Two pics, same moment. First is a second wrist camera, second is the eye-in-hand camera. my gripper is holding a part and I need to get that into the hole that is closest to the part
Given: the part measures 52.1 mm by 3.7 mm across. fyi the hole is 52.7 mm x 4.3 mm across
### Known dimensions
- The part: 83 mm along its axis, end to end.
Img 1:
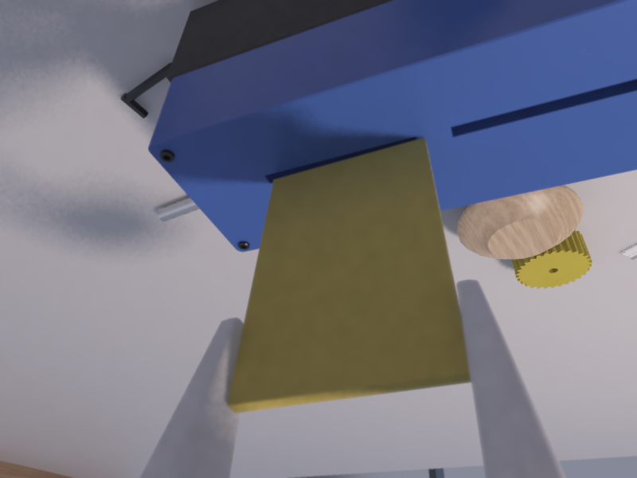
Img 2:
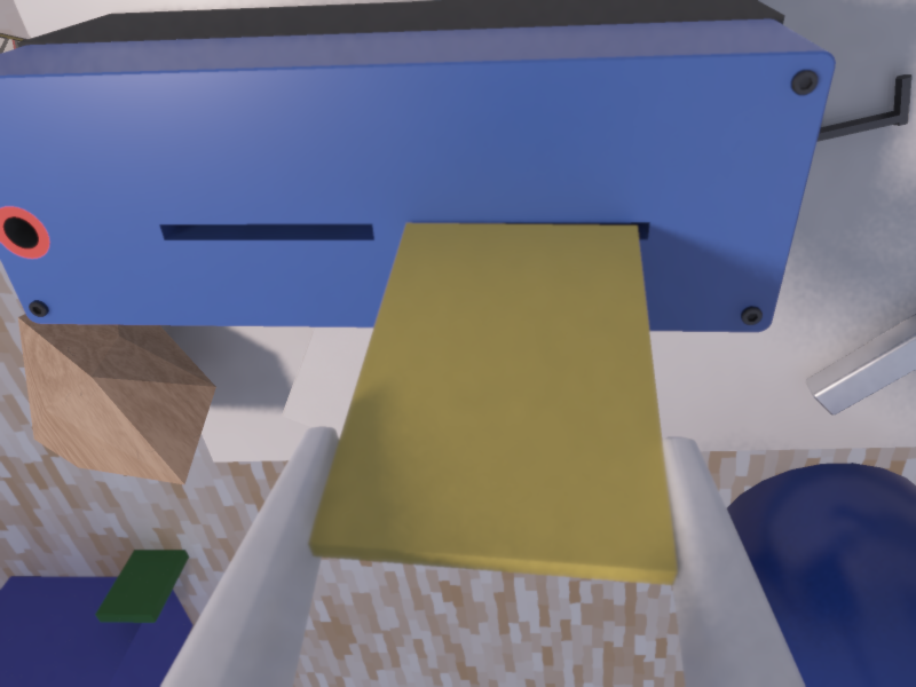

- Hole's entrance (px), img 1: [338, 161]
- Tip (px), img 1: [347, 163]
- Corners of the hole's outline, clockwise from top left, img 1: [264, 175], [415, 136], [418, 145], [269, 183]
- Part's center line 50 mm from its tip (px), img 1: [345, 276]
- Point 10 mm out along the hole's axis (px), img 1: [338, 183]
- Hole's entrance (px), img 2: [531, 231]
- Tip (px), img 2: [519, 230]
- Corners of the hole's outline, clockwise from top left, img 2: [417, 223], [650, 222], [648, 239], [419, 240]
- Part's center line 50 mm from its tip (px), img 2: [503, 393]
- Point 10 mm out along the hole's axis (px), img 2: [531, 250]
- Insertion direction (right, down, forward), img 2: [0.10, -0.56, 0.82]
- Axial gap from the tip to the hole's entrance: 1.3 mm
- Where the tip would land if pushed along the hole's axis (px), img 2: [519, 228]
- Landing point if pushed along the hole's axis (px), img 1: [347, 161]
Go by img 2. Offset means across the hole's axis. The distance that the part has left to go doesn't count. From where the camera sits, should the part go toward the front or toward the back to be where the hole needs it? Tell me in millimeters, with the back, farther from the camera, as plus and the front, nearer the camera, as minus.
+0.7 mm
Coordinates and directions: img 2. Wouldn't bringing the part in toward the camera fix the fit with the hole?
No
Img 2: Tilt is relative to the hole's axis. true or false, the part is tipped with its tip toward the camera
true
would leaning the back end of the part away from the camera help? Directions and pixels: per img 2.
no
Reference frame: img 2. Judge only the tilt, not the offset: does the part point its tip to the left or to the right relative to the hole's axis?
Right
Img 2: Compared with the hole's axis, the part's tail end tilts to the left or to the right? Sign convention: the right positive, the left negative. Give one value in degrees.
-2
